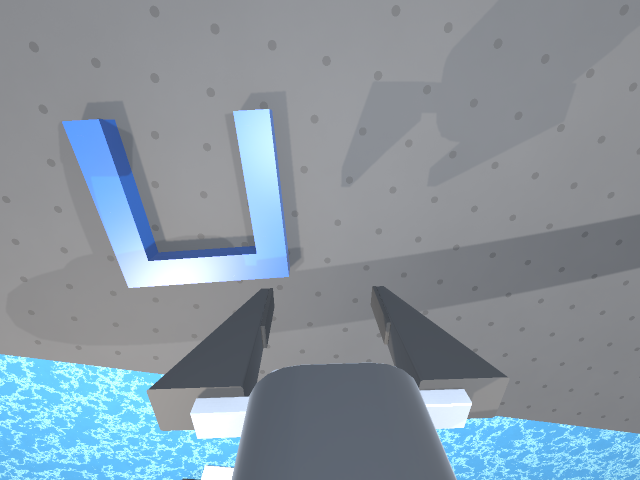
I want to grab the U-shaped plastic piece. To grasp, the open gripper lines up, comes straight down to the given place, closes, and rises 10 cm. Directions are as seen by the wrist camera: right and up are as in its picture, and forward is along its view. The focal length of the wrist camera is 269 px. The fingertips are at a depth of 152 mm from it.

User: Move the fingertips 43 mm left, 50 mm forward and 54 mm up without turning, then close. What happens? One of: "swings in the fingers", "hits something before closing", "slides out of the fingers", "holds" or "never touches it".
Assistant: holds

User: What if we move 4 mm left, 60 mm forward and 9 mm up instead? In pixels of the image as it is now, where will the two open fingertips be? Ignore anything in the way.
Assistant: (281, 269) and (351, 268)

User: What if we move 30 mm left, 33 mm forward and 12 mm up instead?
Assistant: (238, 269) and (319, 267)

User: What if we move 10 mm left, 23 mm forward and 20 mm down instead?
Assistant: (264, 319) and (349, 317)

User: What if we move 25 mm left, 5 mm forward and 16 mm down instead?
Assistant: (231, 322) and (326, 320)

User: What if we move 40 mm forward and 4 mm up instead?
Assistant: (283, 279) and (360, 277)

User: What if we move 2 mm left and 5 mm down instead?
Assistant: (270, 306) and (367, 303)

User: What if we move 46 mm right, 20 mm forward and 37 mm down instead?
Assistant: (352, 349) and (437, 346)

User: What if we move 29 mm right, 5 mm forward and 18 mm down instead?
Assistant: (326, 325) and (419, 323)
